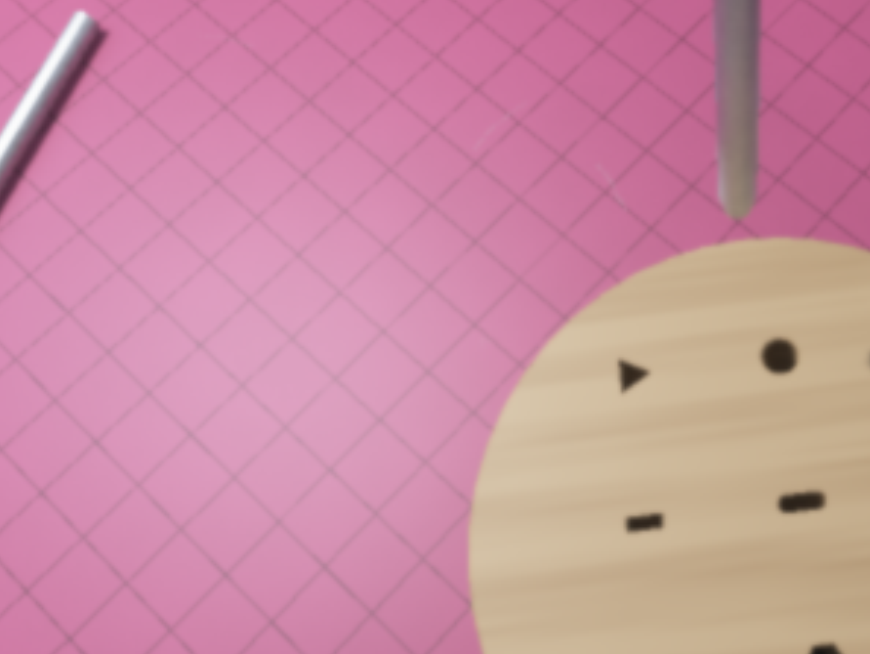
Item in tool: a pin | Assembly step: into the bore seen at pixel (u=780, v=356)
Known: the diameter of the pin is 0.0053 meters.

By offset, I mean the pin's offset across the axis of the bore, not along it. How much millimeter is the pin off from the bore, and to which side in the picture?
6.9 mm to the left

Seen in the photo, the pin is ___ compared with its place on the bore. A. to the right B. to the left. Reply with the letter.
B

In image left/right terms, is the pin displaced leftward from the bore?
Yes

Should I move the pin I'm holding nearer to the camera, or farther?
I should move it nearer.

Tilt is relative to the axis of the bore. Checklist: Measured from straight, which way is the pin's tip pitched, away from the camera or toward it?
The tip is pitched 15.2° toward the camera.
